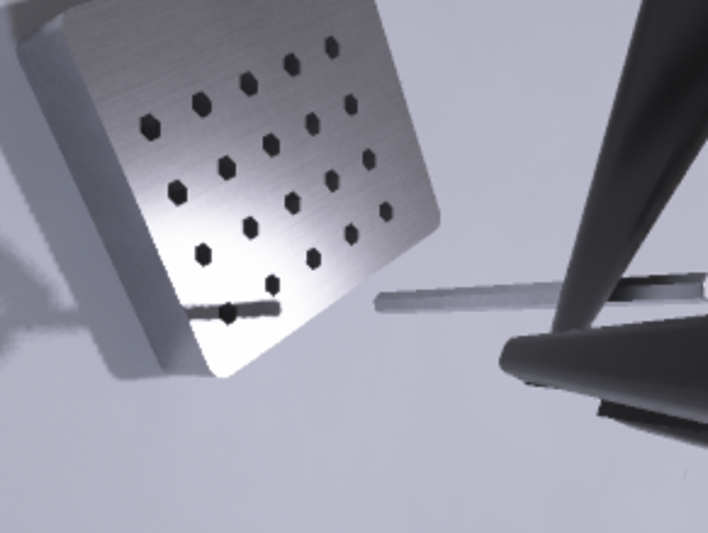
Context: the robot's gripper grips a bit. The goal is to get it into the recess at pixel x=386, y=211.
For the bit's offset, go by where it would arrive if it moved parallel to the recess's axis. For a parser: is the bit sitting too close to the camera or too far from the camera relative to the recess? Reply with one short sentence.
It is too close to the camera.

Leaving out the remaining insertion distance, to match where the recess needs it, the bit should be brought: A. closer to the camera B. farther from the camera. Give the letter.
B

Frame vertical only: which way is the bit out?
Toward the bottom

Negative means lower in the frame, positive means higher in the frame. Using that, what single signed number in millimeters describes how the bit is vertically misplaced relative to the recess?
-15 mm

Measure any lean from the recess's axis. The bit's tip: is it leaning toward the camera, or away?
away

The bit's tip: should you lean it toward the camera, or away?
toward
